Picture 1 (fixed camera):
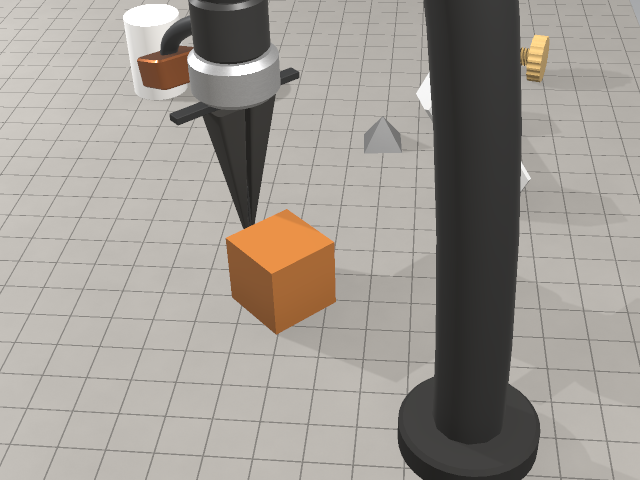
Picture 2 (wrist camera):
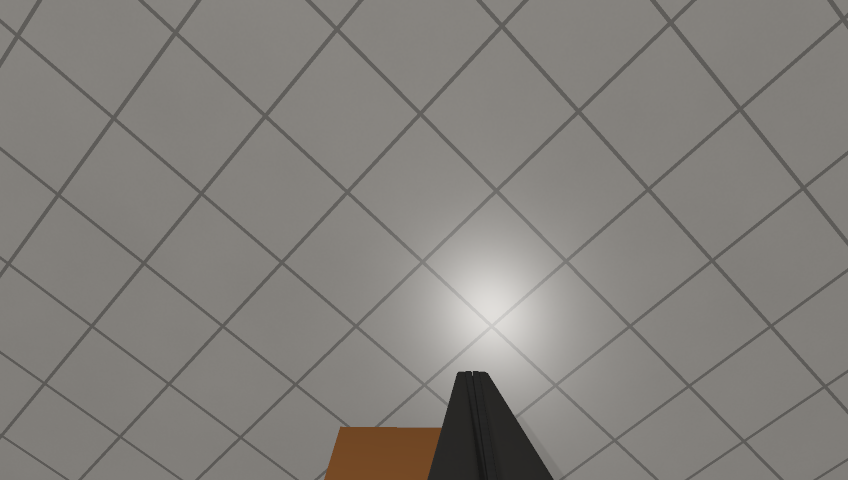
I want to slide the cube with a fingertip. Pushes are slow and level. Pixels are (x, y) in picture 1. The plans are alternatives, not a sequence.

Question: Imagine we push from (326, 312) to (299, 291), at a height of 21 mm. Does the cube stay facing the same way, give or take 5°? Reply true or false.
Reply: true

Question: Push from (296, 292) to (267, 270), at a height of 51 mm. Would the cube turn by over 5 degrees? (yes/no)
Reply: yes

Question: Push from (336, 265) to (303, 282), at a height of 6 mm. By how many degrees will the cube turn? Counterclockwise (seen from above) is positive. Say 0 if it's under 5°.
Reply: 0

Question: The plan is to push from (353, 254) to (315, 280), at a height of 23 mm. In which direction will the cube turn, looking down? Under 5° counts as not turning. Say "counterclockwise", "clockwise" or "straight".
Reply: clockwise

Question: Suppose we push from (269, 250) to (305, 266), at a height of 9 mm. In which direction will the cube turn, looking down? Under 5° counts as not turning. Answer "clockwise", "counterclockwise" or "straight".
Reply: clockwise

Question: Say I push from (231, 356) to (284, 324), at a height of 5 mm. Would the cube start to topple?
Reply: No

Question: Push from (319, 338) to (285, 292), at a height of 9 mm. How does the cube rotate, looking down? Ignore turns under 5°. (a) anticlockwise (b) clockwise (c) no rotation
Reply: c

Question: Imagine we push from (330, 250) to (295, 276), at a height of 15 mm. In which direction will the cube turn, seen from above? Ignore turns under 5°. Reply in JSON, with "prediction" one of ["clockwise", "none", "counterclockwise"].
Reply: {"prediction": "none"}

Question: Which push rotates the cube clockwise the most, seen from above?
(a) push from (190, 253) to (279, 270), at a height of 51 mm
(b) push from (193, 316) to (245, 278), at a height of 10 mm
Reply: (b)

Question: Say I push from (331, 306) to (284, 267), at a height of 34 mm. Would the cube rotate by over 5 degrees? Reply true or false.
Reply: false

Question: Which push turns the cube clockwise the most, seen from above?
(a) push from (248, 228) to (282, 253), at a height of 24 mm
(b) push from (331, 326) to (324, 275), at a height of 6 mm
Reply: (a)

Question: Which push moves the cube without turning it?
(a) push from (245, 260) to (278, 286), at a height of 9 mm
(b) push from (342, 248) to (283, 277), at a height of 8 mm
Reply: (a)
